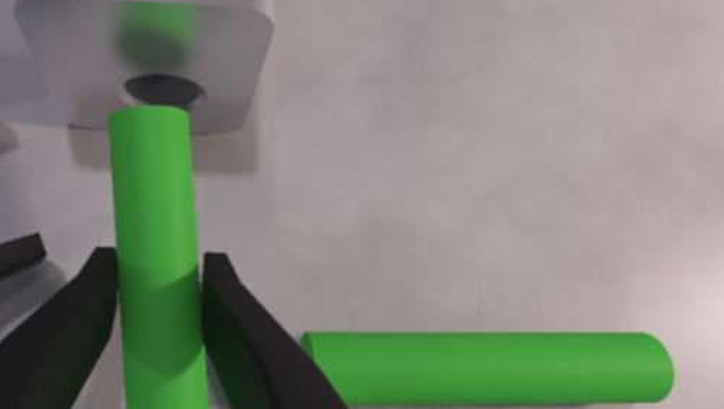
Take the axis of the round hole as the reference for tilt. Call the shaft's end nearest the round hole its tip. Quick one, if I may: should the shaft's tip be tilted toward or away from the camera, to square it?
Away
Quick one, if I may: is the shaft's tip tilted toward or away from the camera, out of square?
Toward
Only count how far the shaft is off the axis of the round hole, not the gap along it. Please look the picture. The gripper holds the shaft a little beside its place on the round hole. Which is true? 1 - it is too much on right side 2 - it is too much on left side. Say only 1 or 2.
2
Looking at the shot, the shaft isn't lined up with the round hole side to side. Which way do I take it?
Right
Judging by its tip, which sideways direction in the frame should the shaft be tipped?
Right
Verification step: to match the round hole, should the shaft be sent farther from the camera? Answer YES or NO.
YES
